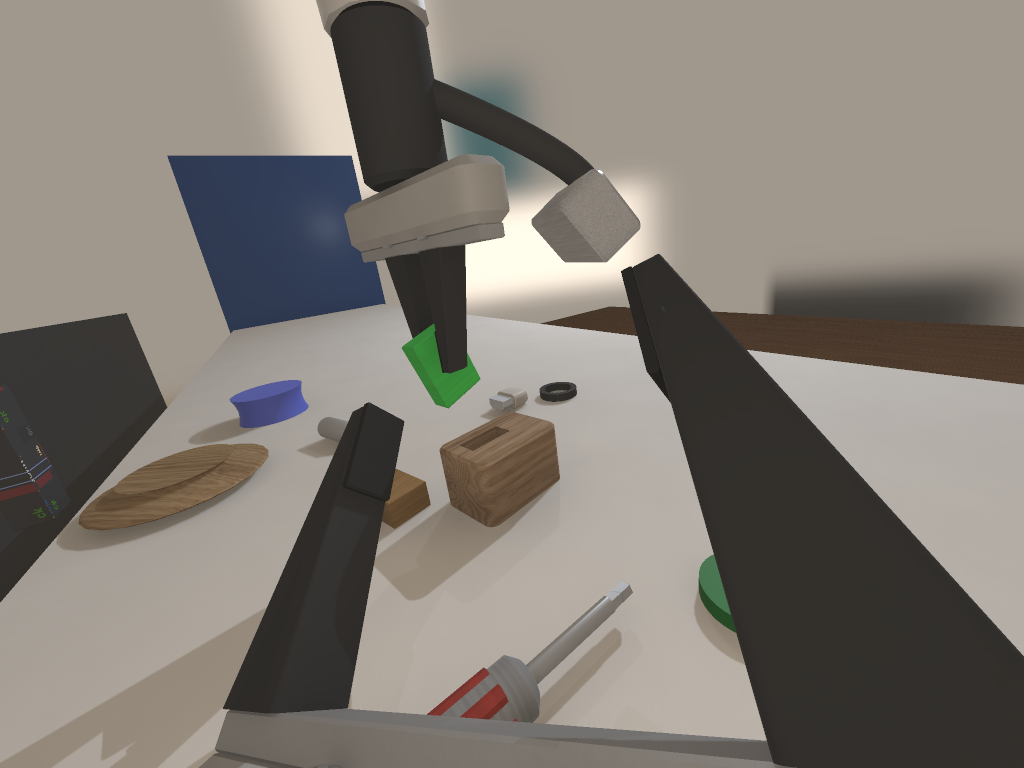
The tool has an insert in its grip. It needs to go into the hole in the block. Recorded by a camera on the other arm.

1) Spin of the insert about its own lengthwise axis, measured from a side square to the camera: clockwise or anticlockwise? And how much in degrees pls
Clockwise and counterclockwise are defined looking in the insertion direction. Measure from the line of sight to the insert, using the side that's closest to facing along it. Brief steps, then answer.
Across its leading end, its midline runs from [443, 406] to [473, 379]
Square to the camera, that would run from [439, 403] to [478, 382]
So it's rolled about 27° anticlockwise
Answer: Anticlockwise, 27°
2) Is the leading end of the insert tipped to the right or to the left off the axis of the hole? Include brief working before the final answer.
Leading end at [458, 392]
30 mm back along its center line: [435, 349]
If it were straight, that would be at [449, 342]
The difference has a component of 15.2 px to the left
At about 1.85 px/mm, that's 15.2 / 1.85 = 8.2 mm
Its rear end leans asin(8.2 / 30) = 16° that way, so its leading end points to the right
Answer: Right
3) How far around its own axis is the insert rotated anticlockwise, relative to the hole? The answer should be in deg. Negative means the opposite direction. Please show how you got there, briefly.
Across its leading end, its midline runs from [443, 406] to [473, 379]
Matched to the hole, that would run from [443, 406] to [473, 379]
So it's rolled about 0°
Answer: 0
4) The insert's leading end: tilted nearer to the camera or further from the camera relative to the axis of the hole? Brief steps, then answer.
If it were straight, the insert would be seen about 72° from end-on
It's seen about 62° from end-on
Its rear end leans 72 - 62 = 10° nearer to the camera, so its leading end points further from the camera
Answer: Further
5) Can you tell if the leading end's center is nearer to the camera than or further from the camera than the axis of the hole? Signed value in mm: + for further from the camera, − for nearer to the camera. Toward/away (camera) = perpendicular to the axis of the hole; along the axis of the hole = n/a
+18.1
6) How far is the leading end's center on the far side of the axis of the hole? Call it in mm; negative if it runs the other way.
+18.1
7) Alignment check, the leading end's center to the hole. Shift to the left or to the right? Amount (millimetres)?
Right, 10.0 mm
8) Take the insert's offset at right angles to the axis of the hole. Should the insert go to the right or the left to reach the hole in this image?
The right
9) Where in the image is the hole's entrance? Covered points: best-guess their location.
[485, 437]
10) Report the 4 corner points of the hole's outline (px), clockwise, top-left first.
[458, 445], [495, 426], [510, 430], [473, 451]
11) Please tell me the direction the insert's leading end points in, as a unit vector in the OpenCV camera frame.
[0.36, 0.79, 0.49]
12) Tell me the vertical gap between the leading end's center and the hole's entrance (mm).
22.7 mm
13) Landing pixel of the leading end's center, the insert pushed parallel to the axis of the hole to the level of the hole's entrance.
[465, 428]
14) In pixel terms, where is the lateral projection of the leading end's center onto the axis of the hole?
[478, 399]
